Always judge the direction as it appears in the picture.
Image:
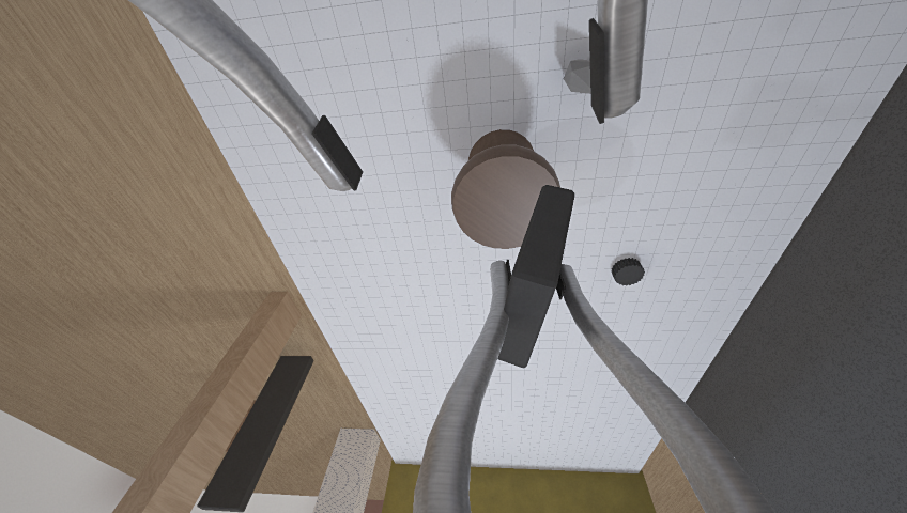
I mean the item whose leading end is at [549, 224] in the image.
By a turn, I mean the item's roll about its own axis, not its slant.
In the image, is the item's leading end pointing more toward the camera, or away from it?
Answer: toward

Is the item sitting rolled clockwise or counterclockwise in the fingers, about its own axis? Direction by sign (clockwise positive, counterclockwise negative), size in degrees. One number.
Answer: 19

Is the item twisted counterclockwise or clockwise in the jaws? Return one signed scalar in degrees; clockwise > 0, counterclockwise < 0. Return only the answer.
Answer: 19
